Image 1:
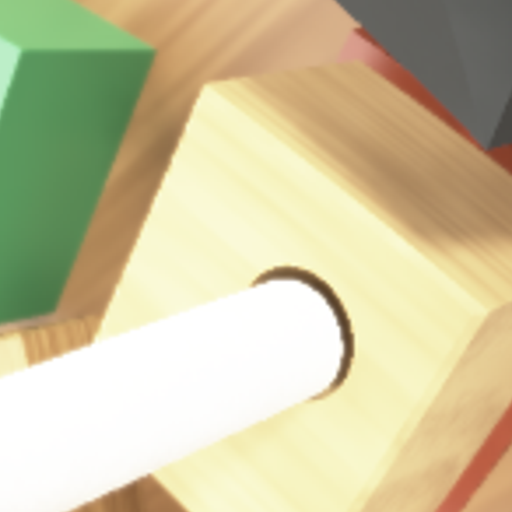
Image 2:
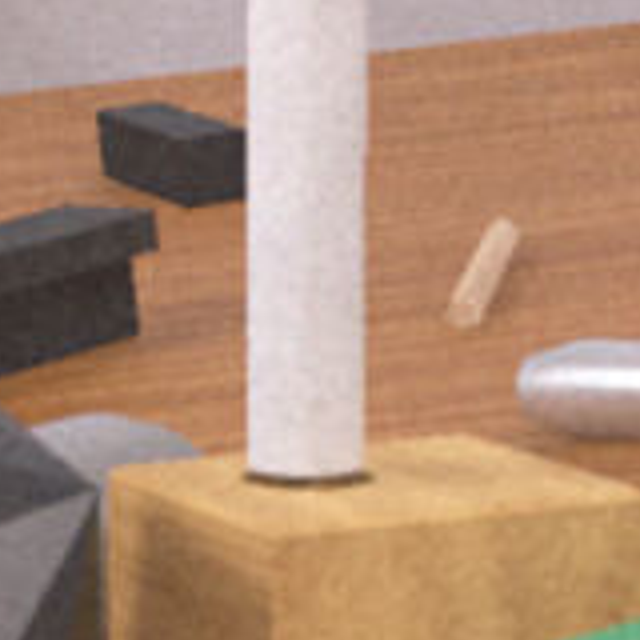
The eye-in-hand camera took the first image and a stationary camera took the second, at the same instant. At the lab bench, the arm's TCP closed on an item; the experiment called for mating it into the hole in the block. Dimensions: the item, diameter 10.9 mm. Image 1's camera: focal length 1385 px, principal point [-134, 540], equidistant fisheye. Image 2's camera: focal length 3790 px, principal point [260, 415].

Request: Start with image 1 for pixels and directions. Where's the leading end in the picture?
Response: [291, 339]
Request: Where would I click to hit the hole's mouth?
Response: [295, 334]
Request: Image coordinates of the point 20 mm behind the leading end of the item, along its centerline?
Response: [149, 397]
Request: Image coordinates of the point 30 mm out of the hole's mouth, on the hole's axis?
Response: [71, 426]
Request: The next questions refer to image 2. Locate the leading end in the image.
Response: [305, 464]
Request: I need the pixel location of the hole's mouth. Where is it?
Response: [307, 477]
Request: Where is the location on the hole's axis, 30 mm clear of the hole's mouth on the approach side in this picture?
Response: [308, 158]
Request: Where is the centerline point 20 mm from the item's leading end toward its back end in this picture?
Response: [306, 252]
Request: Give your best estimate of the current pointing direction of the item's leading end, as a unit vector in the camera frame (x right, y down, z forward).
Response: [0.00, 0.98, 0.17]
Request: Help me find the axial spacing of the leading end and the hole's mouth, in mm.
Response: 1.2
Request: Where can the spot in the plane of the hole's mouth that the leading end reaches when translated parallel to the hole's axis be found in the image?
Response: [305, 476]
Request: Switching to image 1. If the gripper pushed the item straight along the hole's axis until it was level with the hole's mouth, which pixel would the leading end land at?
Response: [298, 336]
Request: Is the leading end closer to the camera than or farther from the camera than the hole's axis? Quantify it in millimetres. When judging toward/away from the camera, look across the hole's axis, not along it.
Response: 0.2 mm closer
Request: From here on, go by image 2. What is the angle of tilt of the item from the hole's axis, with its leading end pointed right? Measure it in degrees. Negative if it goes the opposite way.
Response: 0.0
